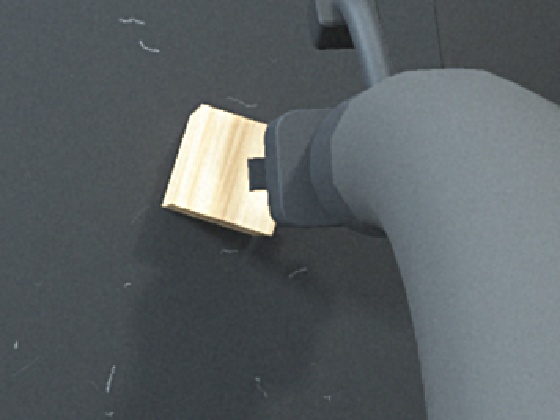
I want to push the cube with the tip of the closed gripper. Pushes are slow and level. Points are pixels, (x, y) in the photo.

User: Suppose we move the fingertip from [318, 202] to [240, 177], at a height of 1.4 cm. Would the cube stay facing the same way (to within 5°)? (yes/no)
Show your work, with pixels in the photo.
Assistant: In the photo, it goes mostly left.
The center of mass is at [228, 172]. Projected to the push's height, it's at [224, 174].
The push's line passes through the center of mass.
Pushing left, through the center of mass, slides it with almost no turn.
Answer: yes
